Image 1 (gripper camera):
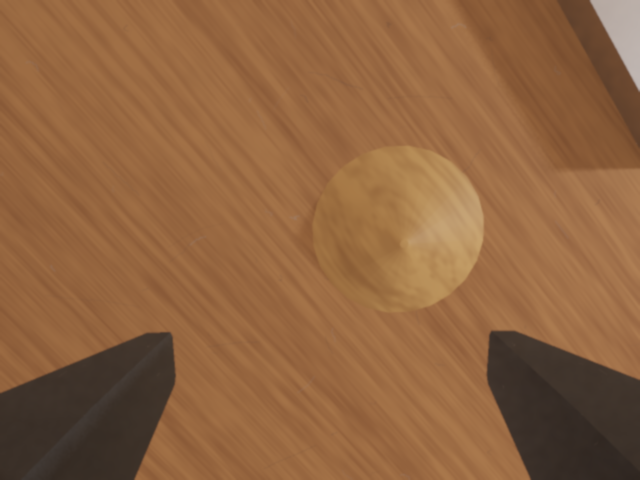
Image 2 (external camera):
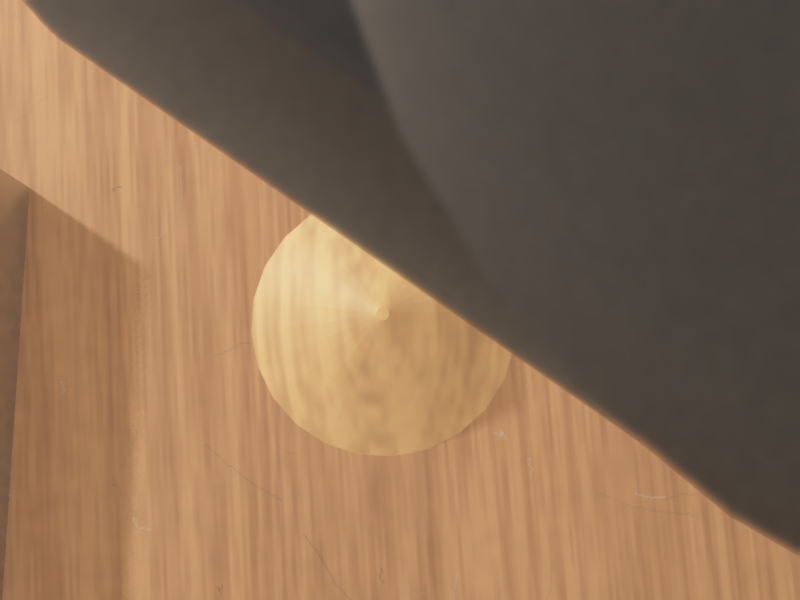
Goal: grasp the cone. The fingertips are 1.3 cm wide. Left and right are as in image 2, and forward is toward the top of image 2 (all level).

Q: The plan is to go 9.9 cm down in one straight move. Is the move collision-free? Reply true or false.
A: false
